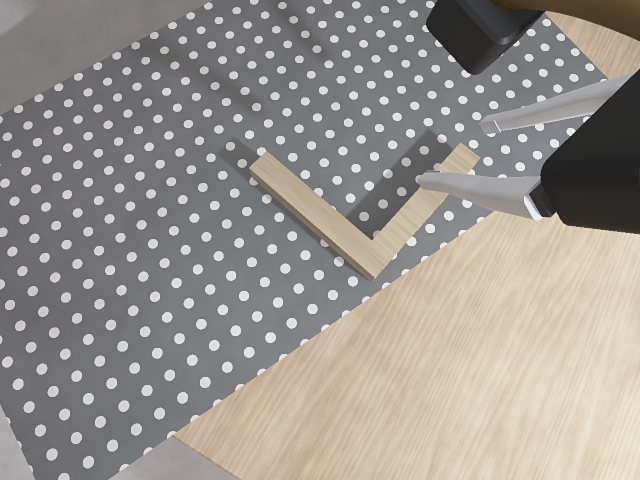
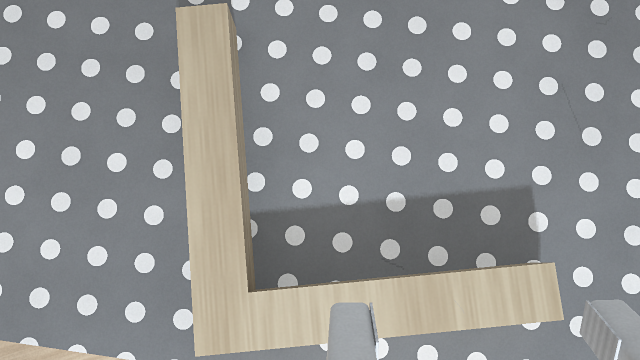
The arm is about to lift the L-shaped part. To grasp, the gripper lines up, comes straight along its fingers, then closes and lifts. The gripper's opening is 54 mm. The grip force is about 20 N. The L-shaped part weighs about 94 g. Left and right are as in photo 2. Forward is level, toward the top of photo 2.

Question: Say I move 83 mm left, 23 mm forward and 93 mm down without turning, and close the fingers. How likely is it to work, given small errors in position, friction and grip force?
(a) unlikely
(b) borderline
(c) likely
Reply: c
